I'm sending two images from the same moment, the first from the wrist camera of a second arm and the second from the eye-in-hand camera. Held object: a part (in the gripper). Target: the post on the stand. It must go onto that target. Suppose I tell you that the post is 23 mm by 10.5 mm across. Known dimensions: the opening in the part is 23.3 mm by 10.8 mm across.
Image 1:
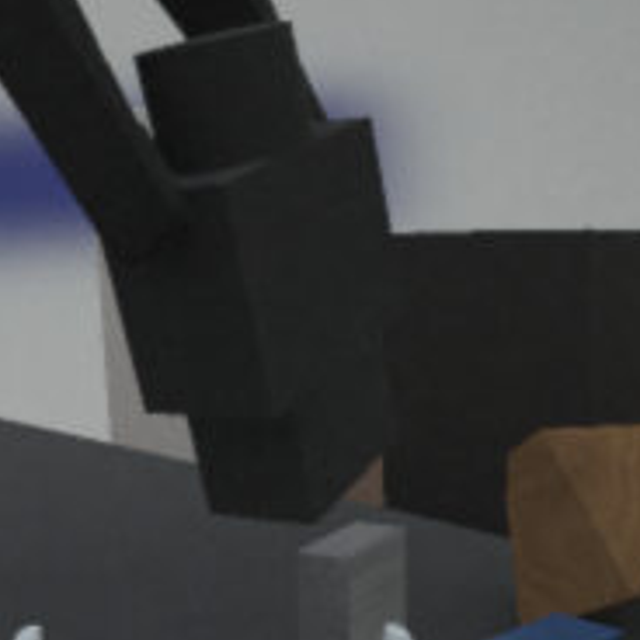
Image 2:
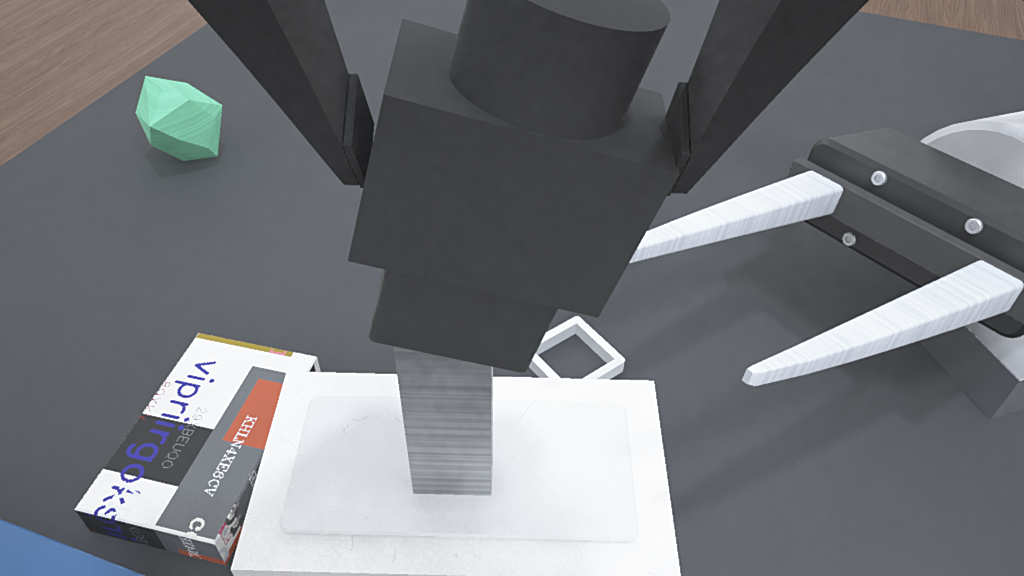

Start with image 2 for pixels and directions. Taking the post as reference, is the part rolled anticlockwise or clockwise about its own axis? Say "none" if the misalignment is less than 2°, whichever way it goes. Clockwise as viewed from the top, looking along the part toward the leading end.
none

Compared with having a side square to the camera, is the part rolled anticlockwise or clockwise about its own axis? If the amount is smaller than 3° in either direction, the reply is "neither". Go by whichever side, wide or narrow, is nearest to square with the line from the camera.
Anticlockwise

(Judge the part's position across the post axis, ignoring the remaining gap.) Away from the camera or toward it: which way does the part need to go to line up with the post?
away

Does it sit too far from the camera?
No.

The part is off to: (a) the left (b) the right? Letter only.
b

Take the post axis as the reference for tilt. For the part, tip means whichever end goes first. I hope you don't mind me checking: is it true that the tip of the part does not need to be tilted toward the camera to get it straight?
No

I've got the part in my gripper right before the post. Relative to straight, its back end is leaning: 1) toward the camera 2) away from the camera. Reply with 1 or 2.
1

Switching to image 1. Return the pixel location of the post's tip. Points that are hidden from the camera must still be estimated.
(352, 539)

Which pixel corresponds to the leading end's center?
(306, 474)

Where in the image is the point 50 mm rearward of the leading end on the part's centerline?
(252, 208)

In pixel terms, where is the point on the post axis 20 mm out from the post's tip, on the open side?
(350, 432)

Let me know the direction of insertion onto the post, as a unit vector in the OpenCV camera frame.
[0.06, 0.96, 0.26]

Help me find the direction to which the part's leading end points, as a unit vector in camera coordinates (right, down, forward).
[0.23, 0.86, 0.46]

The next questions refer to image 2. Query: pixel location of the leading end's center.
(452, 319)

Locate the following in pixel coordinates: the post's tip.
(443, 331)

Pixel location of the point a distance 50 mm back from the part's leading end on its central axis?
(519, 139)

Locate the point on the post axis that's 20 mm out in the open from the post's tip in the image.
(440, 270)

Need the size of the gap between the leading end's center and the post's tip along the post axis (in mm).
12.2 mm

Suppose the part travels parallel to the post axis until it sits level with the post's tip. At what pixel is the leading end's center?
(454, 355)

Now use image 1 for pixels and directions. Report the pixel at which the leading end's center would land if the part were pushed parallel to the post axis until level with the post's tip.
(308, 538)

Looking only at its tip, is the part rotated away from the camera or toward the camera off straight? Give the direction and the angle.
Away from the camera, 14°
